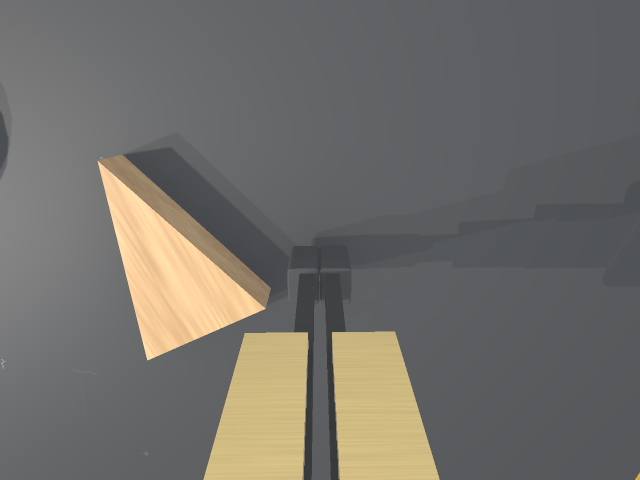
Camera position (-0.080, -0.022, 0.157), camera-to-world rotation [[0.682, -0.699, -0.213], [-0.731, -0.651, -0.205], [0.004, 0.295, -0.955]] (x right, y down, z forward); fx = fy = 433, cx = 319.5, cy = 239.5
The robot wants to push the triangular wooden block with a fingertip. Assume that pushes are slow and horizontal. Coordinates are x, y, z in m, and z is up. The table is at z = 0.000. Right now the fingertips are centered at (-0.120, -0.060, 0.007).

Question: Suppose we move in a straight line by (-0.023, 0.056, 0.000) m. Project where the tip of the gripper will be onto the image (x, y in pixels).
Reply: (158, 205)

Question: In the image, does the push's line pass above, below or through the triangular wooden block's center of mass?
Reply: Above it

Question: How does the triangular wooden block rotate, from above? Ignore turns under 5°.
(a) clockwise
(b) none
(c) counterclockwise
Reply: c

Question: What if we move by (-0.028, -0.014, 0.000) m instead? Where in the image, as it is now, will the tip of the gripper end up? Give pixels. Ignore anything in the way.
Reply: (297, 334)
